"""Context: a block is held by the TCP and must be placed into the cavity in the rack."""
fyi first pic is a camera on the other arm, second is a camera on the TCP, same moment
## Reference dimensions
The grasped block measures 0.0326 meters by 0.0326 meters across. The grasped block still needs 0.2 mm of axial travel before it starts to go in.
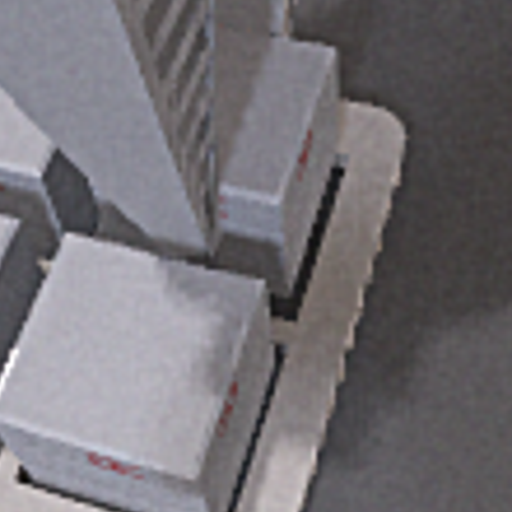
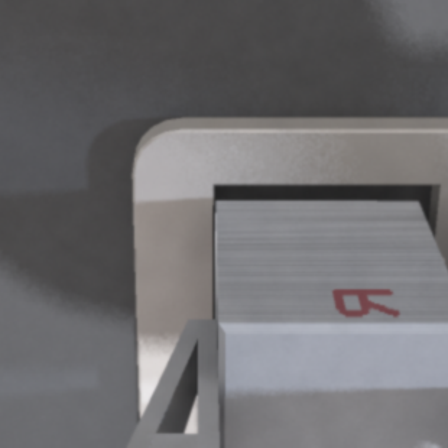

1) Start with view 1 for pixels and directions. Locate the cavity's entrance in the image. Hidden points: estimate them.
(227, 213)
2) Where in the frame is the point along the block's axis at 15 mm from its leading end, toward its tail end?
(221, 156)
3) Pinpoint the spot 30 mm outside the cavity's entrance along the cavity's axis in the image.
(211, 111)
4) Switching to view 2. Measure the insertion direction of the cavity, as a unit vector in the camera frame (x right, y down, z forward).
[0.00, -0.34, 0.94]
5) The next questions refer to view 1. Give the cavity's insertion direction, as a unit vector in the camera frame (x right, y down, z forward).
[0.01, 0.56, 0.83]
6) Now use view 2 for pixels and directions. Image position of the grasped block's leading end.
(311, 281)
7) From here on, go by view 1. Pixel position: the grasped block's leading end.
(228, 204)
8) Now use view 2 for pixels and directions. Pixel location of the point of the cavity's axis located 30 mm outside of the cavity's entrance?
(350, 417)
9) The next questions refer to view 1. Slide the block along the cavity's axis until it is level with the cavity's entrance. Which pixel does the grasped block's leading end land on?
(228, 205)
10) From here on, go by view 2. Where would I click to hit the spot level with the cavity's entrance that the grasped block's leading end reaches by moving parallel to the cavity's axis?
(311, 280)
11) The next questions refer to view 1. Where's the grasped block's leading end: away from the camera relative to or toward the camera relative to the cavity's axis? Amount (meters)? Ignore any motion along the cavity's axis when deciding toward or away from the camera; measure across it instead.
away, 0.0016 m
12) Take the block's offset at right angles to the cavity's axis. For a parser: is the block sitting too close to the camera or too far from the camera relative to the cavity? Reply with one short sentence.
It is too far from the camera.
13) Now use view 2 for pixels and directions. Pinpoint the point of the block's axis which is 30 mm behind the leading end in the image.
(337, 421)
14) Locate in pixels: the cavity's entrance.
(321, 279)
